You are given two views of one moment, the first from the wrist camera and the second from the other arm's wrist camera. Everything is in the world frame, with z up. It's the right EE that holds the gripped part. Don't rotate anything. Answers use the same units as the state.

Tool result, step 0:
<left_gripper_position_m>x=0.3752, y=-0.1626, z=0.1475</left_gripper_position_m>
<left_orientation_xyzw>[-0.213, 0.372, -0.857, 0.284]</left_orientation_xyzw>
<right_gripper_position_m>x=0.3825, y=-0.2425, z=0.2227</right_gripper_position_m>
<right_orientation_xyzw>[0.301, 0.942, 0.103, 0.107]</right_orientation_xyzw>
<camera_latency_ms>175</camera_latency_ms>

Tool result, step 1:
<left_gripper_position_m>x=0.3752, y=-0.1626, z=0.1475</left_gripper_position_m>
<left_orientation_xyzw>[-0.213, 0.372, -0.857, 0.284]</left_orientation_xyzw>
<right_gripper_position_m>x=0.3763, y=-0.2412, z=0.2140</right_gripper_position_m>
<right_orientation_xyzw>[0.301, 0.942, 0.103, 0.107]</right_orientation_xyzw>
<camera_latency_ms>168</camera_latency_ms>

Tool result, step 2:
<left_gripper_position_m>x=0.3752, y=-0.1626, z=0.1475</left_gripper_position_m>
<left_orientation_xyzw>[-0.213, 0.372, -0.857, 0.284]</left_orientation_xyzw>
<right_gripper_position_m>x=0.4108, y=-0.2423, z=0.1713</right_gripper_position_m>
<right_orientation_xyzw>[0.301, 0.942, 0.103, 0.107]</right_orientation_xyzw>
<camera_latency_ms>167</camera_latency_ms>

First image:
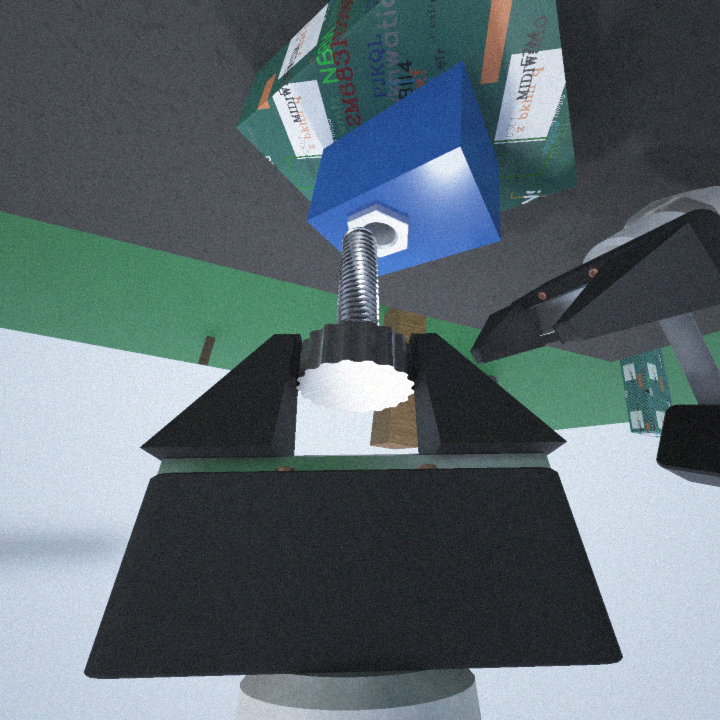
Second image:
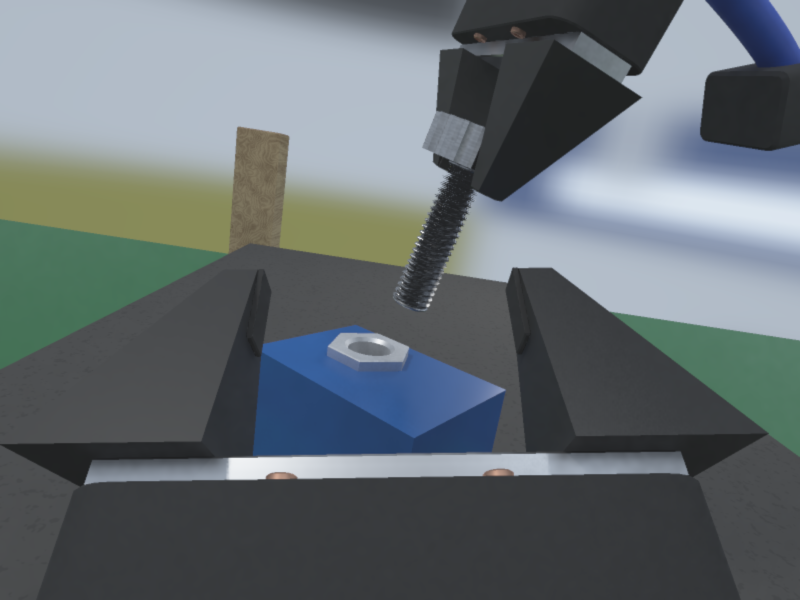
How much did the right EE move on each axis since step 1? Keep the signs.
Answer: x=0.0345, y=-0.0011, z=-0.0427
